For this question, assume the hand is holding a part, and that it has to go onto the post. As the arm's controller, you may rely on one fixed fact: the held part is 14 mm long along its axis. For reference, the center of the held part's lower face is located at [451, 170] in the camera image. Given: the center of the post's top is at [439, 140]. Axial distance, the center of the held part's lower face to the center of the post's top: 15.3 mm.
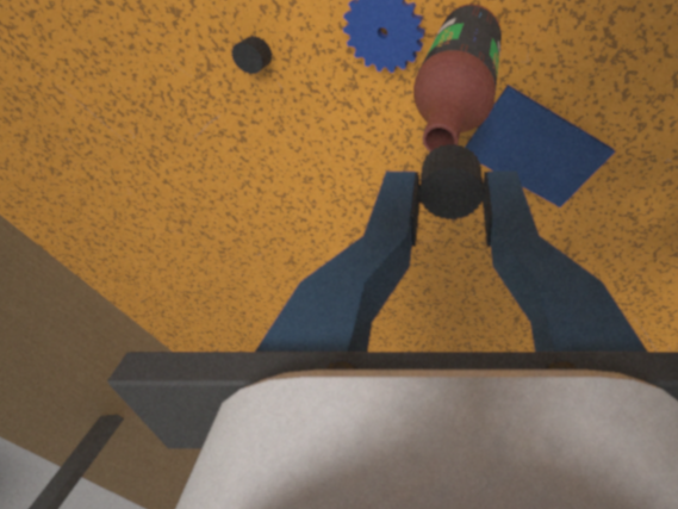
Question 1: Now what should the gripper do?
Swing the part's tail end 7 deg to the left and 2 deg further from the camera, pivoting on its leading end. Shift the part 6.3 mm to the left. Then guide it straight on.
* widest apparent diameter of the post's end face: 36 px
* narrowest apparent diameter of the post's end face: 31 px
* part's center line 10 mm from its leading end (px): [451, 187]
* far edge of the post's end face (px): [436, 155]
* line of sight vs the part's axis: 33 deg
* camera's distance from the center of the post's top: 15.0 cm
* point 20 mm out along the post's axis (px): [430, 171]
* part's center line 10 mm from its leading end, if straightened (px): [447, 188]
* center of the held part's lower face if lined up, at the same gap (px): [432, 163]
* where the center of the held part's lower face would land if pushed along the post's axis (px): [456, 146]
